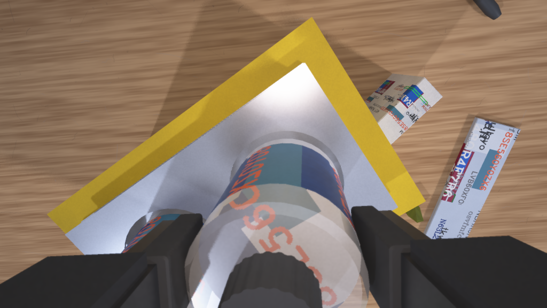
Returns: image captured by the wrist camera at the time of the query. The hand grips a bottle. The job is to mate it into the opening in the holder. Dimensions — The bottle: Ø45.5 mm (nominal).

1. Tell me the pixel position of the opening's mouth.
(286, 187)

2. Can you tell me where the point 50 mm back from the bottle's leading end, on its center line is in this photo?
(278, 253)

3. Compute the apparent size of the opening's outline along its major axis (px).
115 px

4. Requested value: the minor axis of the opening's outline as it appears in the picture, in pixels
106 px

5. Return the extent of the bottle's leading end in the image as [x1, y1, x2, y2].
[241, 142, 334, 229]

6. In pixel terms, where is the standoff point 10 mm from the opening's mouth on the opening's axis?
(286, 195)

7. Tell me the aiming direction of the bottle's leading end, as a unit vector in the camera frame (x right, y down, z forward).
[0.10, -0.28, 0.96]

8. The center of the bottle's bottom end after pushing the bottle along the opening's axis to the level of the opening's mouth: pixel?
(287, 180)

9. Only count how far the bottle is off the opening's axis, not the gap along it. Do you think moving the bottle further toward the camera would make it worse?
Yes

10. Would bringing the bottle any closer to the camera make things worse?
Yes

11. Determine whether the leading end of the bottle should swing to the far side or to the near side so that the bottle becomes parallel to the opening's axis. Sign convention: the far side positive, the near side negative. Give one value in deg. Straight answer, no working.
-1

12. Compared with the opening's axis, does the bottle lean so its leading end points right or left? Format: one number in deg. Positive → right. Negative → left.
3

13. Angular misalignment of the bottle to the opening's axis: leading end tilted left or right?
Right

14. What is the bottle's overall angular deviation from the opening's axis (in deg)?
3 degrees
